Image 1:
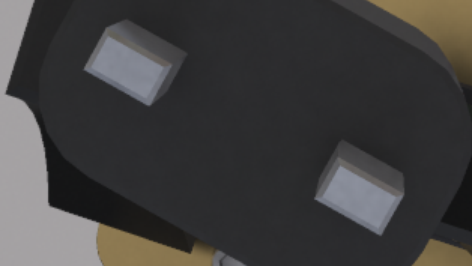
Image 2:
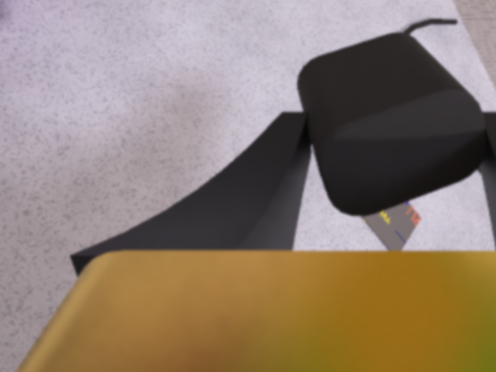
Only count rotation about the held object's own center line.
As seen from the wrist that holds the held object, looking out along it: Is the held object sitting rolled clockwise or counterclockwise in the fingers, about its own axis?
Counterclockwise

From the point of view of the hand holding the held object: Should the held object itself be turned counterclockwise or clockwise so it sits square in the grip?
Clockwise
